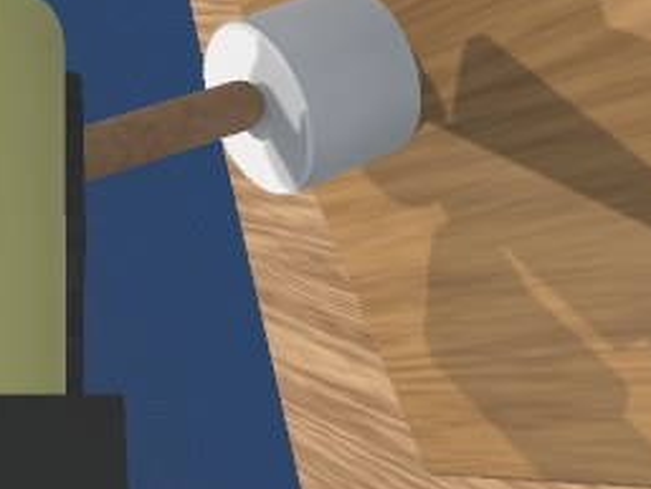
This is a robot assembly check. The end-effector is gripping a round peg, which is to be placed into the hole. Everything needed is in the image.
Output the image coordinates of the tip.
(260, 99)
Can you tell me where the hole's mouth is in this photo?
(253, 111)
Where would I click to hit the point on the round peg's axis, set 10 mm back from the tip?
(164, 129)
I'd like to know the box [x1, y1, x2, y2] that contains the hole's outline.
[235, 81, 272, 140]
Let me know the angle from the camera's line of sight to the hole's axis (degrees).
60.7
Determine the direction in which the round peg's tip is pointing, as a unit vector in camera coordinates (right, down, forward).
[0.89, -0.29, 0.36]
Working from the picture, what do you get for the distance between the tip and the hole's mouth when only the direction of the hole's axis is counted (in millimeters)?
0
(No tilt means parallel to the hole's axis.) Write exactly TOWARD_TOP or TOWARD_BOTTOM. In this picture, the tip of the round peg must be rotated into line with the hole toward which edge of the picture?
TOWARD_TOP
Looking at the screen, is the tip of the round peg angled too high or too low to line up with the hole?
Too low
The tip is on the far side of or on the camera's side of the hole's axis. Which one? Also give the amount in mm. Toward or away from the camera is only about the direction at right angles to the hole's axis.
2 mm to the camera's side
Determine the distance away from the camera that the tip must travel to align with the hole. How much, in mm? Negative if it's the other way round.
+2
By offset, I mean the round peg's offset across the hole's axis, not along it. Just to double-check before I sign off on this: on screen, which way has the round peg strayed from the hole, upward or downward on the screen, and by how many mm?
Upward, 1 mm
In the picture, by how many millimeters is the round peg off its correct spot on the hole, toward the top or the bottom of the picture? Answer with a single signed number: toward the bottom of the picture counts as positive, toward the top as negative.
-1 mm
